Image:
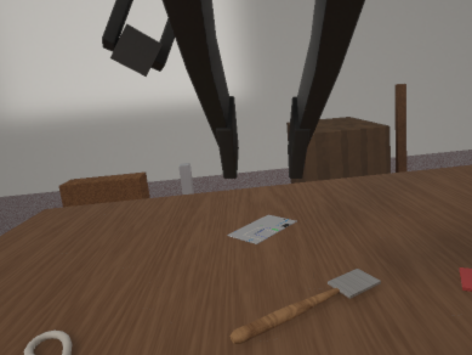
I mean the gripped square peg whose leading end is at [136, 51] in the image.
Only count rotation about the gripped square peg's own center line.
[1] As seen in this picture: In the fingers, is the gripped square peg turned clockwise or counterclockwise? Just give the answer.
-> clockwise
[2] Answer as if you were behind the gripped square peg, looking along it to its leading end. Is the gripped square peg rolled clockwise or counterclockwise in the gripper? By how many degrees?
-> counterclockwise, 6°
